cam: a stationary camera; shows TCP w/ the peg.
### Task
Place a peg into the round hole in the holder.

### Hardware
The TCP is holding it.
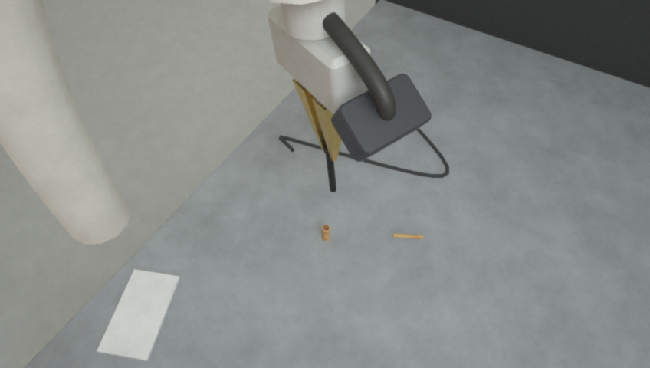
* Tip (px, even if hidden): (333, 190)
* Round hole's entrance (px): (326, 227)
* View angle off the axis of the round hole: 31°
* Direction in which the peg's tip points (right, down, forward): [0.08, 0.62, 0.78]
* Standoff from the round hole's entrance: 88 mm
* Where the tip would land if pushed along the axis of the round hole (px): (331, 231)
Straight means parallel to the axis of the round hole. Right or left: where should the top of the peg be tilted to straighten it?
right
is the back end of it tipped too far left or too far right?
left
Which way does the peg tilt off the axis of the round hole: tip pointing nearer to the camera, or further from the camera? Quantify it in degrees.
Nearer, 1°
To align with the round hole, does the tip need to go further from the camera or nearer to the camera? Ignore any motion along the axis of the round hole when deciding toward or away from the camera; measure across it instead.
Further
